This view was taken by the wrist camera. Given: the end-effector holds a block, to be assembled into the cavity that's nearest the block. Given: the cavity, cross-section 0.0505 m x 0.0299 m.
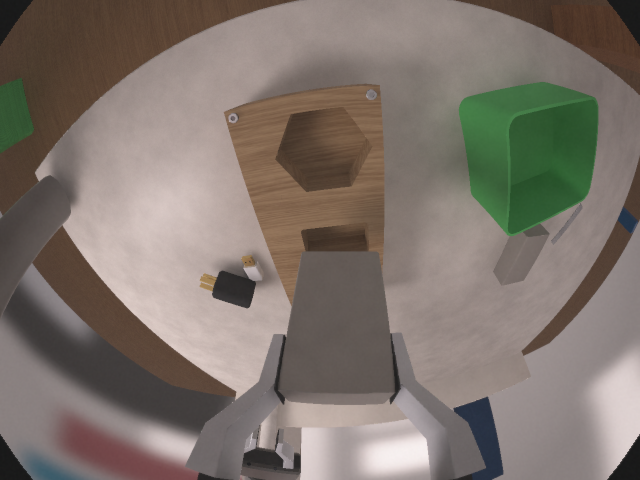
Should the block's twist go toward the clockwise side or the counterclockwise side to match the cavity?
counterclockwise
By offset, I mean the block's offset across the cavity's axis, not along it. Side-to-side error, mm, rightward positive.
1.4 mm
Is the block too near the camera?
Yes
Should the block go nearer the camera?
No
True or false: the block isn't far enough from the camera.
True
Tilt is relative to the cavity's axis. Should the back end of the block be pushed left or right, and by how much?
Right, 4°
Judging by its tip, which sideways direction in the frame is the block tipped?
Right
